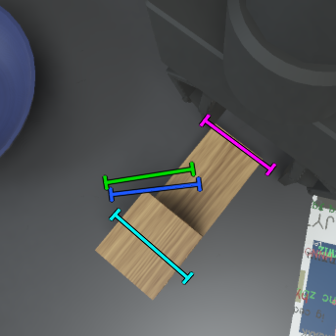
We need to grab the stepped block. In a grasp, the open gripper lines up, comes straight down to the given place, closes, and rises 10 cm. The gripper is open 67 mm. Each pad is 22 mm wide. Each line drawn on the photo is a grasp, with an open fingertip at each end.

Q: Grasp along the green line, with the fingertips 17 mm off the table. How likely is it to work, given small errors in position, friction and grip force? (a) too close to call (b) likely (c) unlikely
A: c
